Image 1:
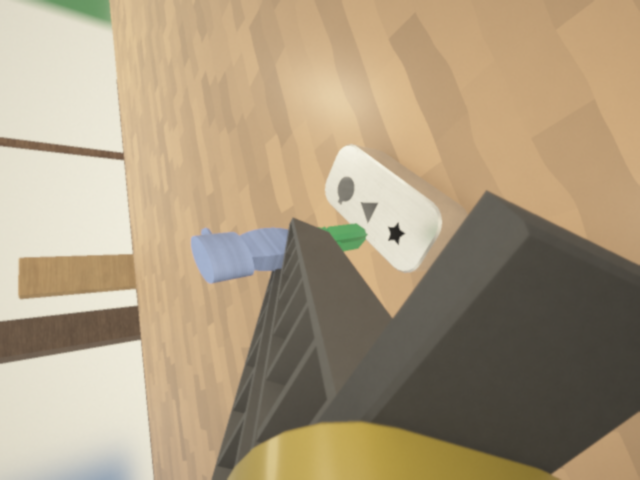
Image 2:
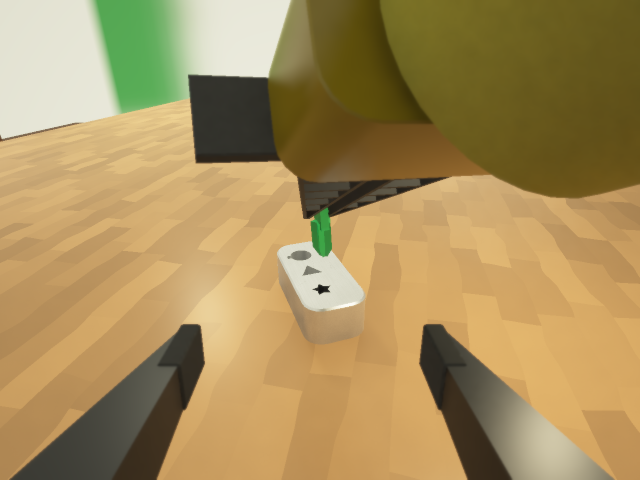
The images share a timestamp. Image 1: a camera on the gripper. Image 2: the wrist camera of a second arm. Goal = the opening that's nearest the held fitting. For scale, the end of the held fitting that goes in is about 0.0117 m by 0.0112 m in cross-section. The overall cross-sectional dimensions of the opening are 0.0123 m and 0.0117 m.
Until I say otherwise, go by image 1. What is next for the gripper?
Swing the held fitting's back end 6° toward the top of the picture, pivoting on its tip. Move the held fitting 1.9 mm away from the viewer. Then slide it straight in.
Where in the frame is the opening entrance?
(395,233)
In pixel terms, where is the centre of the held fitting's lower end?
(364,234)
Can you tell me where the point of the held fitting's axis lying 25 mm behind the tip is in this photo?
(323,240)
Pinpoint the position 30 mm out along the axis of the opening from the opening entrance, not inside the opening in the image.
(353,233)
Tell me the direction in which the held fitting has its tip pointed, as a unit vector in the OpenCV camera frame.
[0.78, -0.11, 0.62]
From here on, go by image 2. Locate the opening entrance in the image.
(322,289)
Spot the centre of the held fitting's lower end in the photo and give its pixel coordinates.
(324,255)
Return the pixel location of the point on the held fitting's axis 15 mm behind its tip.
(322,233)
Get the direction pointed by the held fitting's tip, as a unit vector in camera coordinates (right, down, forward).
[0.08, 0.85, 0.51]
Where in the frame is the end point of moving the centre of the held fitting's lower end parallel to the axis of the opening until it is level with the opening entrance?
(324,290)
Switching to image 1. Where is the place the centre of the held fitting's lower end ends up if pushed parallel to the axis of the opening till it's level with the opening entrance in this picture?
(398,234)
